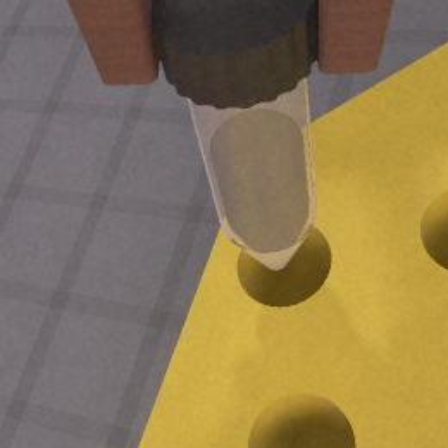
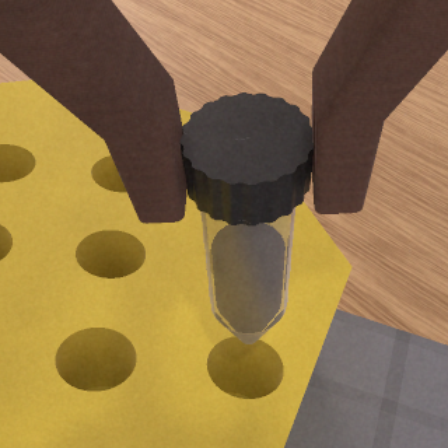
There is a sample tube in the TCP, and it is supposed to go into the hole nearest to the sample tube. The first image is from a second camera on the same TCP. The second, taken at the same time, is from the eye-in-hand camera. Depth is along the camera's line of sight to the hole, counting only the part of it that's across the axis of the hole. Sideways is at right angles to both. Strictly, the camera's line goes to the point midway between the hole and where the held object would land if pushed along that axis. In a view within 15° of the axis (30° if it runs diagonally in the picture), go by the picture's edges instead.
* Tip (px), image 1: (276, 260)
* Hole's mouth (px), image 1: (283, 262)
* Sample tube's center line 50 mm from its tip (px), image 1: (250, 113)
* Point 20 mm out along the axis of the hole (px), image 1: (263, 225)
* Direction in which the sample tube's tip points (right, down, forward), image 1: [0.17, 0.57, 0.80]
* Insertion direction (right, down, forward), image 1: [0.32, 0.44, 0.84]
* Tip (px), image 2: (248, 337)
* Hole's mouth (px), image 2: (245, 366)
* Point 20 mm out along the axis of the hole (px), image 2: (255, 325)
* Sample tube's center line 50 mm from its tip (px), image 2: (248, 225)
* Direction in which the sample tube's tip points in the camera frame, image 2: [0.04, 0.51, 0.86]
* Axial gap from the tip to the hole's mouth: 10 mm
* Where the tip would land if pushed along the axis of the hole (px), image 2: (244, 355)
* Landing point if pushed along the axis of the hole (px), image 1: (285, 276)

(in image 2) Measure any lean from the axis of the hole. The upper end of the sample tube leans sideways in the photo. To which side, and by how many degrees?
Left, 7°

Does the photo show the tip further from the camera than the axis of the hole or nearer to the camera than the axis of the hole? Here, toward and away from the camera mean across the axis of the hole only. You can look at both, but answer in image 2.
Further

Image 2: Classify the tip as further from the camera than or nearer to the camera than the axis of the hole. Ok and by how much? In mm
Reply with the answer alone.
Further, 4 mm

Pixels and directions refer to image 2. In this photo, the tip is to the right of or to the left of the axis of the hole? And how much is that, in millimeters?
Left, 1 mm

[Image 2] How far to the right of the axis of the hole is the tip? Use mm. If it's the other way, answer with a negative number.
-1

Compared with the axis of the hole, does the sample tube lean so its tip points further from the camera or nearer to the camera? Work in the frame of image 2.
Further

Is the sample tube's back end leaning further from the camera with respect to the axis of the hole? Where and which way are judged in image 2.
No

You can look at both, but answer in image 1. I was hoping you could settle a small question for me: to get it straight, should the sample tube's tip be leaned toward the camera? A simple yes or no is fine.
No
